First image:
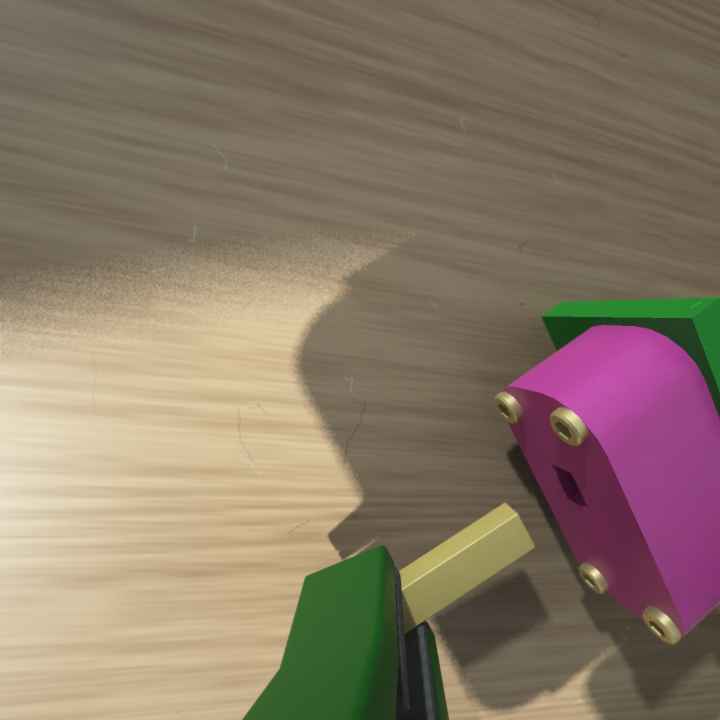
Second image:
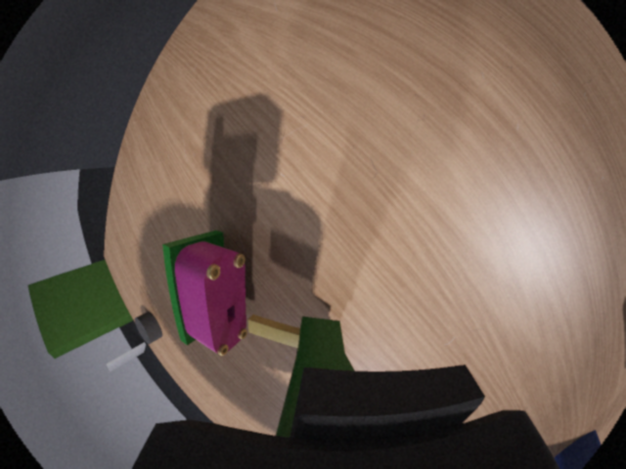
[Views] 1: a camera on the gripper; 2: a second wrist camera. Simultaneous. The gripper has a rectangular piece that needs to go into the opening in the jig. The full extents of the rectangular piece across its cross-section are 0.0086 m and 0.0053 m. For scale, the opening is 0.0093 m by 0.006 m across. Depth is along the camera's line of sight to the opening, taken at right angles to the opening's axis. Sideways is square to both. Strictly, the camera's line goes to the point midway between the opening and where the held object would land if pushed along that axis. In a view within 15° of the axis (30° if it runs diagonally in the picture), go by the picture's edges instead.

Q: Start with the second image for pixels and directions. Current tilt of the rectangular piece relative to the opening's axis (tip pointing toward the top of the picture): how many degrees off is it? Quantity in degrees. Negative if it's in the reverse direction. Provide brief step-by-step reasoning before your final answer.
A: Tip at (250, 323)
20 mm back along its center line: (287, 334)
If it were straight, that would be at (285, 337)
The difference has a component of 3.7 px toward the top of the picture
At about 2.04 px/mm, that's 3.7 / 2.04 = 1.8 mm
Its tail end leans asin(1.8 / 20) = 5° that way, so its tip points toward the bottom of the picture
Answer: -5

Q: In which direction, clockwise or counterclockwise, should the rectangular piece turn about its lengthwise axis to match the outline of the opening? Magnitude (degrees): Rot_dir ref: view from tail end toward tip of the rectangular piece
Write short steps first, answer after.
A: Across its tip, its midline runs from (250, 316) to (251, 329)
Matched to the opening, that would run from (250, 316) to (251, 329)
So it's rolled about 0°
Answer: 0°

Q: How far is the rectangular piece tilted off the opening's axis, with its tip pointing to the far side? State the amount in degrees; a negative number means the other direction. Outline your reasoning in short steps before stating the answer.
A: If it were straight, the rectangular piece would be seen about 61° from end-on
It's seen about 66° from end-on
Its tail end leans 66 - 61 = 5° to the far side, so its tip points to the near side
Answer: -5

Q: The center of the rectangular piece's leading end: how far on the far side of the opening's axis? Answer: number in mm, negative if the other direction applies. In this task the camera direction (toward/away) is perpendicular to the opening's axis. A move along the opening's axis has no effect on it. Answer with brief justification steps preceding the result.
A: The second image: tip at (250, 323), opening at (231, 314)
The first image: tip at (520, 524), opening at (569, 486)
Let g be the gap along the axis, d the offset away from the second image's camera, and s the offset downward in the second image
s ≈ -0.2 mm
In the second image it looks 10.8 mm out along the axis: 0.83 g + 0.56 d = 10.8
In the first image it looks -0.1 mm across the axis (down is positive): -0.99 d - 0.1 s = -0.1
Solving: g = 12.9 mm, d = 0.1 mm
Answer: 0.1
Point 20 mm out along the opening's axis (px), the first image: (493, 546)
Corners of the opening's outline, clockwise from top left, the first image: (550, 463), (571, 472), (589, 510), (568, 499)
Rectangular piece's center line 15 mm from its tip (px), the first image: (456, 565)
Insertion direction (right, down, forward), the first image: [0.83, -0.52, 0.21]
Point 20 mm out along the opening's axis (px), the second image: (262, 328)
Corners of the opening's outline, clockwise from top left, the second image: (226, 309), (234, 304), (235, 318), (228, 323)
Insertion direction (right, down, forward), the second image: [-0.92, -0.19, 0.35]
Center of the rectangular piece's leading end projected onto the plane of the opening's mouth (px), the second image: (231, 314)
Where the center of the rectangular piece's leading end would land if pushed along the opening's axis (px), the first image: (569, 486)
